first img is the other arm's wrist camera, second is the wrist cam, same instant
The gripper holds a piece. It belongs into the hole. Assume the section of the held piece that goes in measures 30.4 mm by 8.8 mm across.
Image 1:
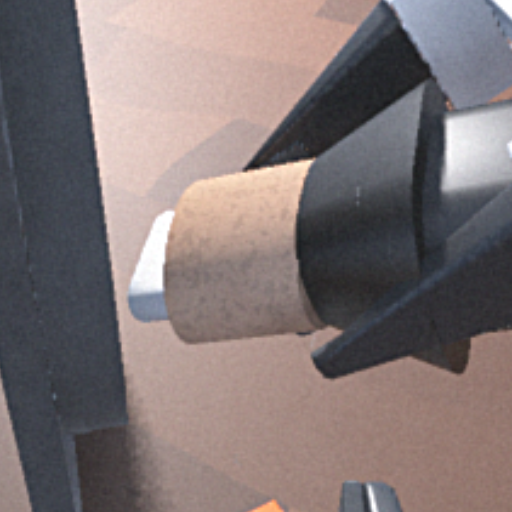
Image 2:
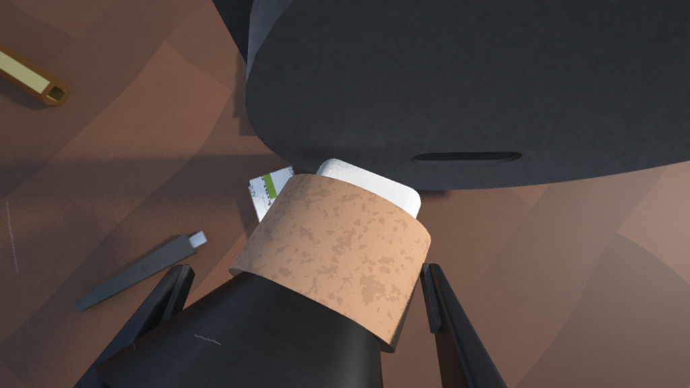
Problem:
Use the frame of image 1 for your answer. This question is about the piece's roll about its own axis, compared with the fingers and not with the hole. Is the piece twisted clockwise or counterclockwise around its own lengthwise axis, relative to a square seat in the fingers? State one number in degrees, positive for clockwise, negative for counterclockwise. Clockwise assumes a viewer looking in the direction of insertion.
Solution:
3
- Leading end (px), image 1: (151, 266)
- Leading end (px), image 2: (371, 181)
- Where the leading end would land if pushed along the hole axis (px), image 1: (107, 272)
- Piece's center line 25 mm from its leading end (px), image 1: (257, 250)

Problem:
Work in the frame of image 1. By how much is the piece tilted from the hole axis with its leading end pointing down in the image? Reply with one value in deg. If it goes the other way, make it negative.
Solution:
2

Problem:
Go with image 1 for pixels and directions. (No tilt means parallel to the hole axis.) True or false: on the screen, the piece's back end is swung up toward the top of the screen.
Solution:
True
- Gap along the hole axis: 9 mm
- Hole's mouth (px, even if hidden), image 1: (98, 221)

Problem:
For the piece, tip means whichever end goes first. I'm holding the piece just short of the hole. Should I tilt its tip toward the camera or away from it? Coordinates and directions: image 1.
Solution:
Toward the camera.

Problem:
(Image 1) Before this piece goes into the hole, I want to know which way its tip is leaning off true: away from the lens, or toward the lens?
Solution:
Away from the lens
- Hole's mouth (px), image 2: (465, 158)
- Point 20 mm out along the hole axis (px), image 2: (470, 221)

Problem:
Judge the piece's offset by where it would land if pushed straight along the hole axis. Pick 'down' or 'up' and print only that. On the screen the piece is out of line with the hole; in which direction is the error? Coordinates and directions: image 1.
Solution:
down

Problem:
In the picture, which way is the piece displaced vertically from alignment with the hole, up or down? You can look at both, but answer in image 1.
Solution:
Down
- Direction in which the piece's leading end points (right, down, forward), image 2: [0.41, -0.77, 0.50]
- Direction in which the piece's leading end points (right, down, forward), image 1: [-0.91, 0.13, 0.40]
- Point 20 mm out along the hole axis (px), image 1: (179, 210)
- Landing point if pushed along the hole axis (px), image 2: (370, 150)

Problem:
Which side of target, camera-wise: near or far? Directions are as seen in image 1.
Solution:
Near.
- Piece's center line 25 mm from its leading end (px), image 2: (334, 256)

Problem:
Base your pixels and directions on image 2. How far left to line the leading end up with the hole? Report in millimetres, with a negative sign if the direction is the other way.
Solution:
-28

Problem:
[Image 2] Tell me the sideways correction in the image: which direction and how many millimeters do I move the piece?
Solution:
Right, 28 mm
